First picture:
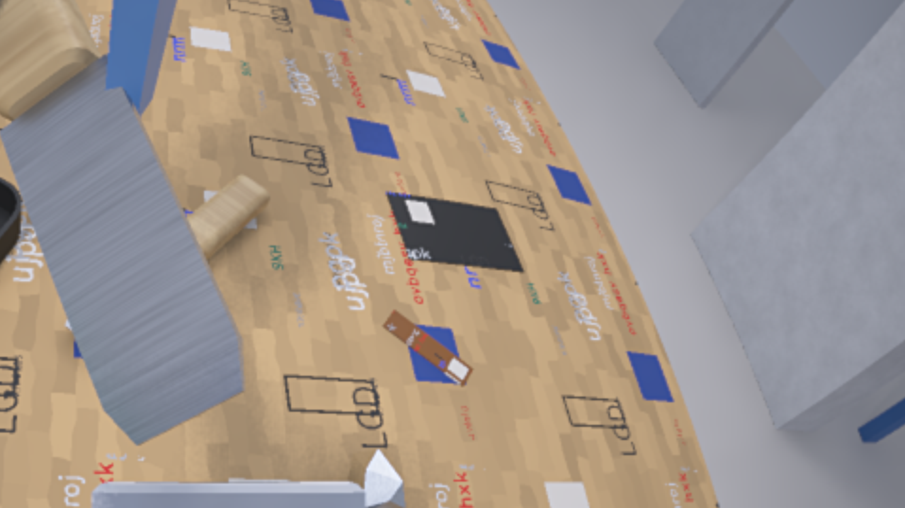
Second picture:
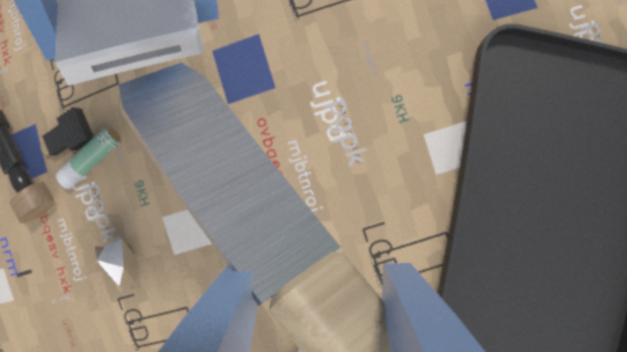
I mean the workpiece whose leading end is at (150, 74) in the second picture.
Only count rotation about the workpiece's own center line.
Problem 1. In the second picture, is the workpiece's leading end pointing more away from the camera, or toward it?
Away
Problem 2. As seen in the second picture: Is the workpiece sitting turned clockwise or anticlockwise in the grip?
Clockwise
